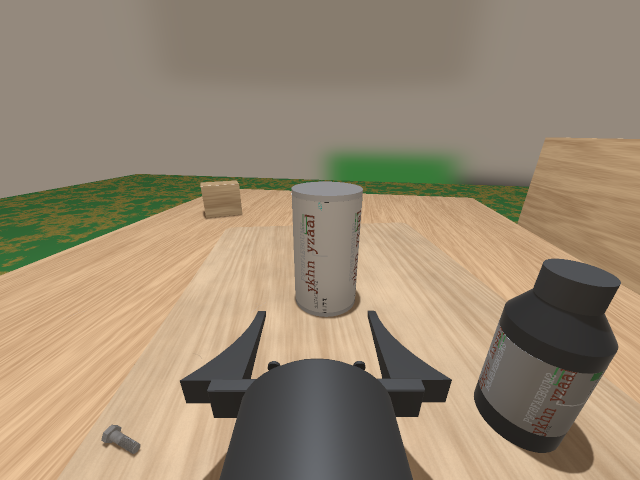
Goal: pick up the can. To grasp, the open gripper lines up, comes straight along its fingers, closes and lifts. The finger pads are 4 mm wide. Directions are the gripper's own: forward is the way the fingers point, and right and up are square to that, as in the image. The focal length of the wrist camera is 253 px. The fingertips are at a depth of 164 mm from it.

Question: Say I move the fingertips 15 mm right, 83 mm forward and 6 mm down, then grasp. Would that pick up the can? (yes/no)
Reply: no

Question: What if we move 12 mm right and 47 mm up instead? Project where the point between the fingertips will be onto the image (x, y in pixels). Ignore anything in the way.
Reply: (337, 247)

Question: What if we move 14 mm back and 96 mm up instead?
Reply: (317, 160)
